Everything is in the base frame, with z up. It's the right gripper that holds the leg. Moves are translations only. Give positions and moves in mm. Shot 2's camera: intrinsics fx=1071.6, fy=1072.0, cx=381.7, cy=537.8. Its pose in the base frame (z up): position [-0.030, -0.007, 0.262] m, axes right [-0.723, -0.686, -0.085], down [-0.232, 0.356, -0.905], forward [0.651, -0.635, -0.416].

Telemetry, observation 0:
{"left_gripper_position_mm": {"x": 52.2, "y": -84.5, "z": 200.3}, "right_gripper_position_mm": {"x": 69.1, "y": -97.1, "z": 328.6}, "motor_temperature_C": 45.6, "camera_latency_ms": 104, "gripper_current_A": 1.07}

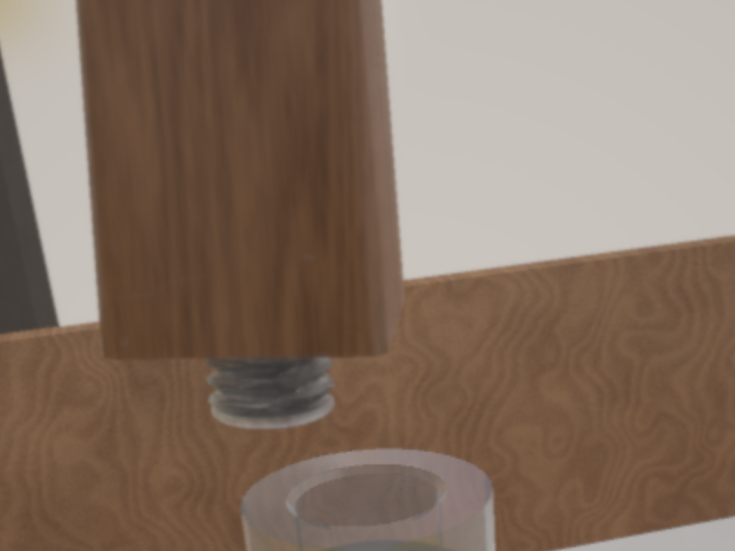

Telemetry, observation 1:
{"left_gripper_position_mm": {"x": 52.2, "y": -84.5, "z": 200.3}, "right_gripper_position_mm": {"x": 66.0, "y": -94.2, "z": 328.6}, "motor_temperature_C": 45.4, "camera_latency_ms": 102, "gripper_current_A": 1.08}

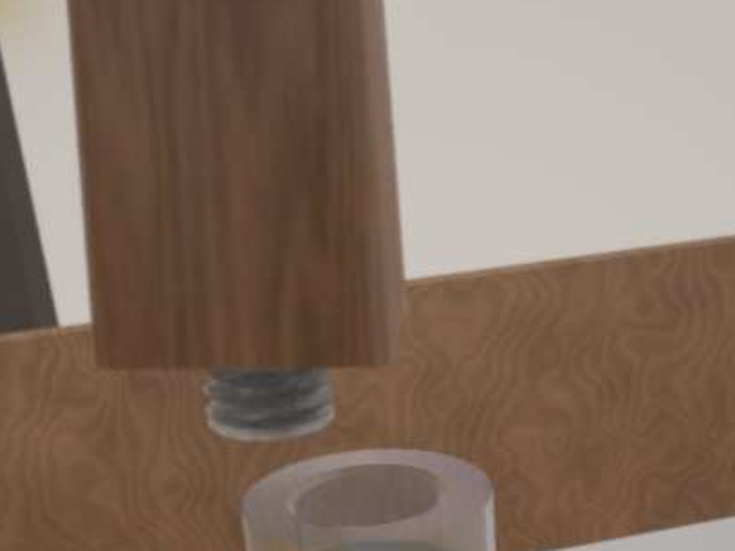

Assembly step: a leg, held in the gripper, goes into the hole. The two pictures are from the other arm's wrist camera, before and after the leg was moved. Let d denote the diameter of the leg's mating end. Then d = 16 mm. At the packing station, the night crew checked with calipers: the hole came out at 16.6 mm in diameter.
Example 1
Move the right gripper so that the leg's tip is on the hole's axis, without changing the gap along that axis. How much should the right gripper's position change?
{"x": -17.6, "y": 1.9, "z": -0.2}
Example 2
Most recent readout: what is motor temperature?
45.4 C
